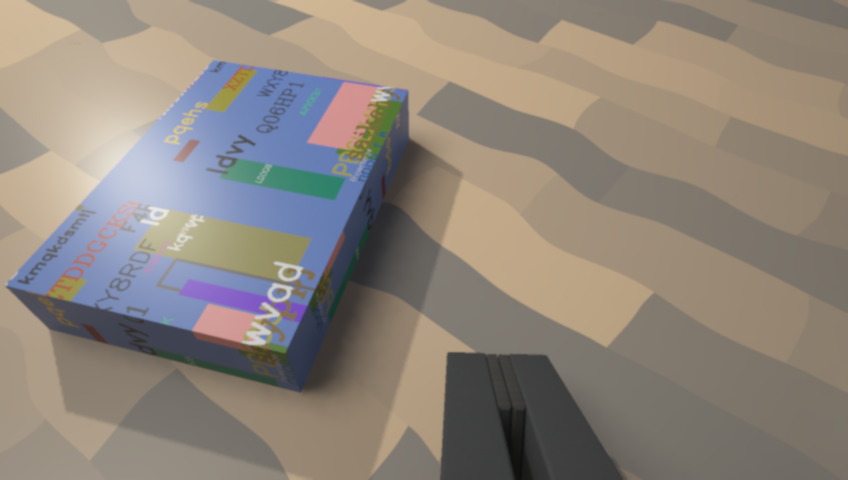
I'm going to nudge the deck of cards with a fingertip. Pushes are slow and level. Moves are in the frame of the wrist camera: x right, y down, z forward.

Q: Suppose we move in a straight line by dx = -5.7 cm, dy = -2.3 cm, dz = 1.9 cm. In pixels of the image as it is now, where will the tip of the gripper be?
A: (257, 274)

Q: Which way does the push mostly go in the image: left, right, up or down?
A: left

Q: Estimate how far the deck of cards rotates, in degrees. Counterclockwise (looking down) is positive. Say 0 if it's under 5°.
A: -21
